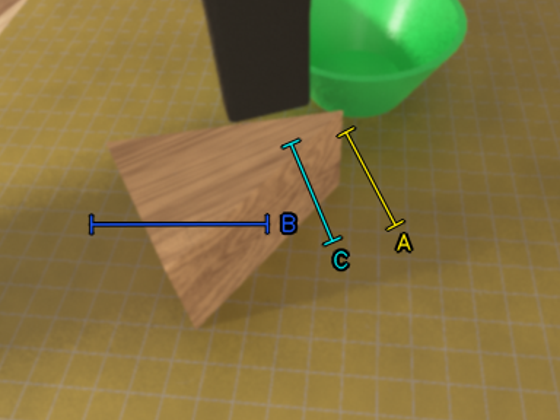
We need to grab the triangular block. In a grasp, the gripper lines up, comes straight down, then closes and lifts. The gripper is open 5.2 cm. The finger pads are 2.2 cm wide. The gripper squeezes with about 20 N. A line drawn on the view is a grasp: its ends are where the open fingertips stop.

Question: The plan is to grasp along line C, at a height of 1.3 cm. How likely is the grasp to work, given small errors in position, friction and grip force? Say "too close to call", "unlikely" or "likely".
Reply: likely
